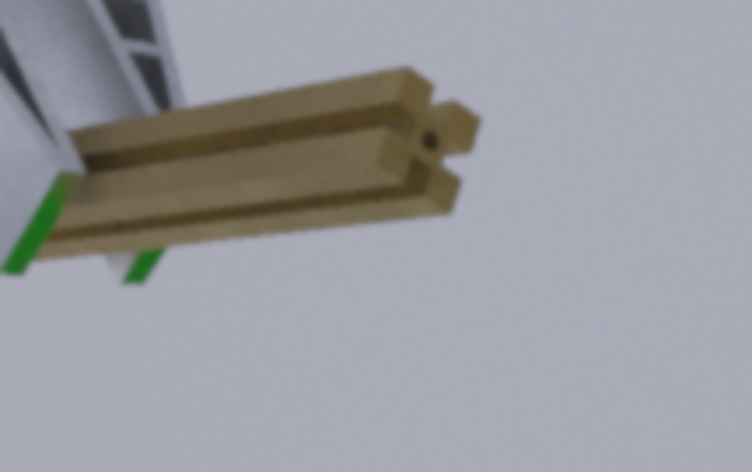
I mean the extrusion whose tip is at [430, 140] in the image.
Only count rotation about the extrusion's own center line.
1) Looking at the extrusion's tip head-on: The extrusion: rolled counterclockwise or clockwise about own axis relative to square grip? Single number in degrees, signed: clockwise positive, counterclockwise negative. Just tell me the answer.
22
